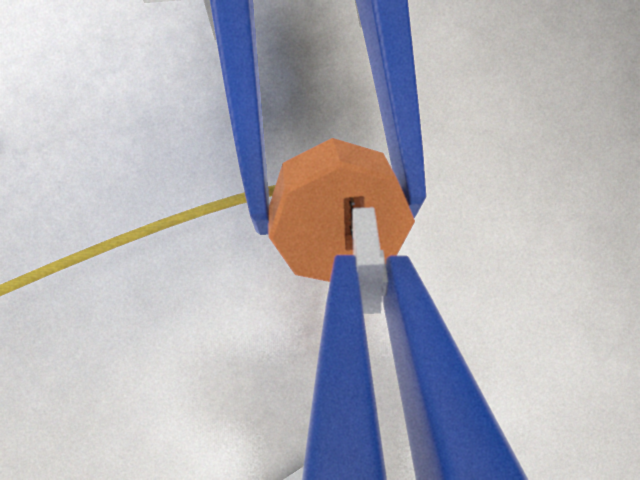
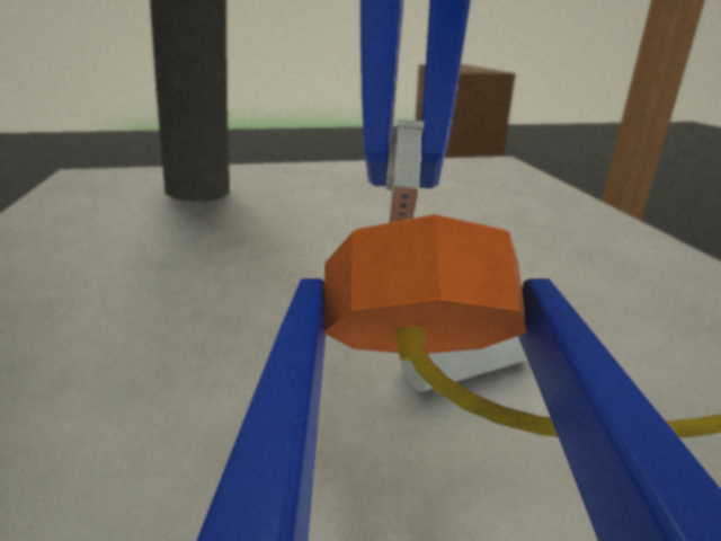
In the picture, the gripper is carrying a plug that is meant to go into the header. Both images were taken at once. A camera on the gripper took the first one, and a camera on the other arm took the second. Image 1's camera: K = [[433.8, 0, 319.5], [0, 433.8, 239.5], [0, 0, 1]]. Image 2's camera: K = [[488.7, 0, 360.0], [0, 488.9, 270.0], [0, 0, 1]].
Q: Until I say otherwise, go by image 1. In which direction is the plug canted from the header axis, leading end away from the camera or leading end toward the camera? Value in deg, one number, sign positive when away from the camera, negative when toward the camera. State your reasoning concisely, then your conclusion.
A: If it were straight, the plug would be seen about 36° from end-on
It's seen about 46° from end-on
Its tail end leans 46 - 36 = 10° away from the camera, so its leading end points toward the camera
So: -10
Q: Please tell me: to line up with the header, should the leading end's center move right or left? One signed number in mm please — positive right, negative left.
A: -1.7
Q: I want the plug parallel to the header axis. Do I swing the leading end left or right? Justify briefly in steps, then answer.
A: Leading end at (363, 231)
10 mm back along its center line: (366, 259)
If it were straight, that would be at (370, 254)
The difference has a component of 5.5 px left
At about 3.95 px/mm, that's 5.5 / 3.95 = 1.4 mm
Its tail end leans asin(1.4 / 10) = 8° that way, so its leading end points right
So: Left
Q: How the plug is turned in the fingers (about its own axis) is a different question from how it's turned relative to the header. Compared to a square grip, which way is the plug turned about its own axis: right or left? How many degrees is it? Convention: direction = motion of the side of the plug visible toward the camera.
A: Left, 5°
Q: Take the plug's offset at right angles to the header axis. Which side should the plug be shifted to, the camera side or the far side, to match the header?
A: The far side, 2.6 mm.
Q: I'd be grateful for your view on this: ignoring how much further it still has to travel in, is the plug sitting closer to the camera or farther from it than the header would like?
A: closer
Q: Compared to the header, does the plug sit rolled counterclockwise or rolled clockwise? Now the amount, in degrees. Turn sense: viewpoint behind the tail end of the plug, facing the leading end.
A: Counterclockwise, 1°
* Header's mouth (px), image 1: (354, 224)
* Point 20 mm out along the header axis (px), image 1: (367, 267)
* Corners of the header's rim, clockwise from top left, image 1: (343, 197), (364, 195), (364, 248), (345, 250)
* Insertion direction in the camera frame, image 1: [-0.10, -0.57, 0.81]
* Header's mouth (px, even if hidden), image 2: (407, 254)
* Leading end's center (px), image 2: (402, 214)
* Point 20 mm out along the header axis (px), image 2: (404, 177)
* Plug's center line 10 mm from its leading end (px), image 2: (404, 181)
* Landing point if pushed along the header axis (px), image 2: (403, 248)
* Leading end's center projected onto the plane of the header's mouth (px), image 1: (357, 215)
